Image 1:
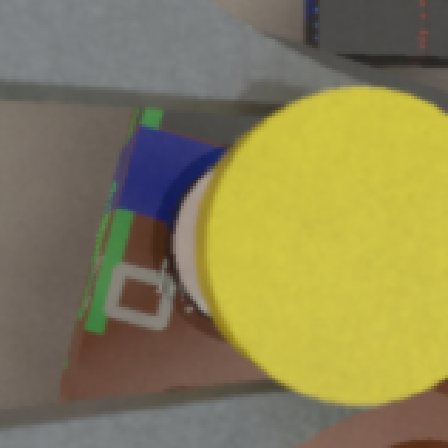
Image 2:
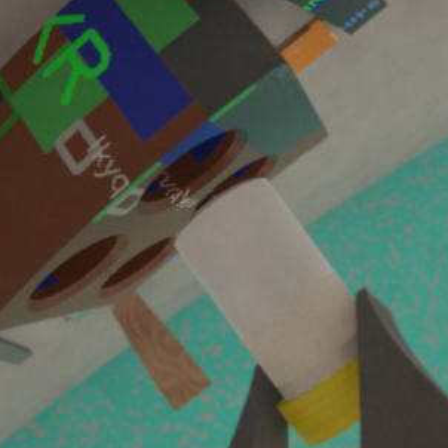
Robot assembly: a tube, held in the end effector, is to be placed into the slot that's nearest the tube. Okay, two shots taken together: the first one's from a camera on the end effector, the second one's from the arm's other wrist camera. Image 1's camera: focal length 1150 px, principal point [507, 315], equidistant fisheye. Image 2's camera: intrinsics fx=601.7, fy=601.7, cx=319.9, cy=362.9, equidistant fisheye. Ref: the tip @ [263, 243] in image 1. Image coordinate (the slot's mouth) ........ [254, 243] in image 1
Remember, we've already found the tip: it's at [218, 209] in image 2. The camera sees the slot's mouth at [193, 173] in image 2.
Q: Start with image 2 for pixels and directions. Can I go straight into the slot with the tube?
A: Yes. It's lined up and straight, so slide it straight in.
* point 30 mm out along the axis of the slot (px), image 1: [300, 242]
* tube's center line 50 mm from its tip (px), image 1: [365, 246]
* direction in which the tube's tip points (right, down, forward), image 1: [-0.38, -0.07, 0.92]
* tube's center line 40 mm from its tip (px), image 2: [330, 364]
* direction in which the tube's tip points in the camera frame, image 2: [-0.58, -0.81, -0.09]
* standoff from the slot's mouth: 9.9 mm
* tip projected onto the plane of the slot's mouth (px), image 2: [191, 173]
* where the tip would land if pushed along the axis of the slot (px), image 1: [250, 243]

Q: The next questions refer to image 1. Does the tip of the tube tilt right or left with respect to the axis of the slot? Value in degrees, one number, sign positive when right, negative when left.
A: 0

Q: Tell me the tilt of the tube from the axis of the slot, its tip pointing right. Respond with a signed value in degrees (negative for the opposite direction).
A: 0
